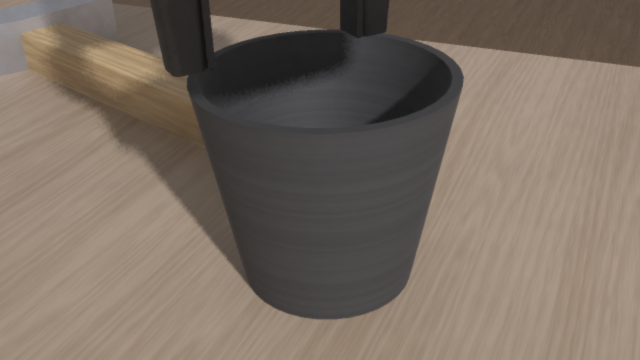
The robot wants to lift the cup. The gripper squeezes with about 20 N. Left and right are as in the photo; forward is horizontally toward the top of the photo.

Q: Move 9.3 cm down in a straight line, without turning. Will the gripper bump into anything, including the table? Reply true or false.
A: true
